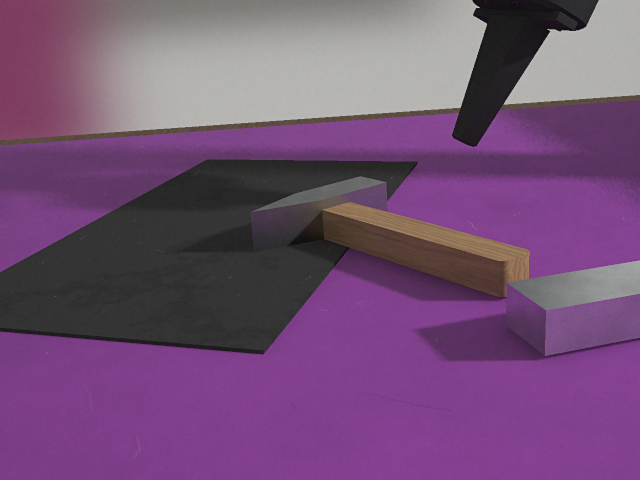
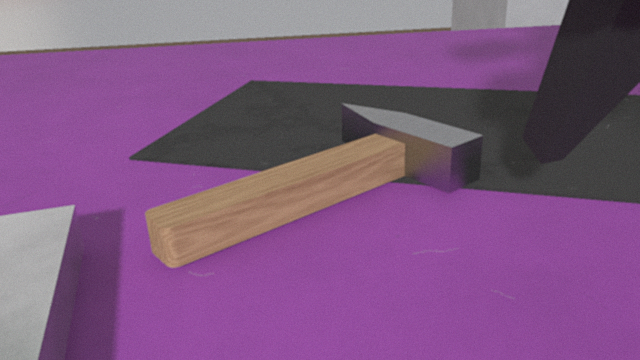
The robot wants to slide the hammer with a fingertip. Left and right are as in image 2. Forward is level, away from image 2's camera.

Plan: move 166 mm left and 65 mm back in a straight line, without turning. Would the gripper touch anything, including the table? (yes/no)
no
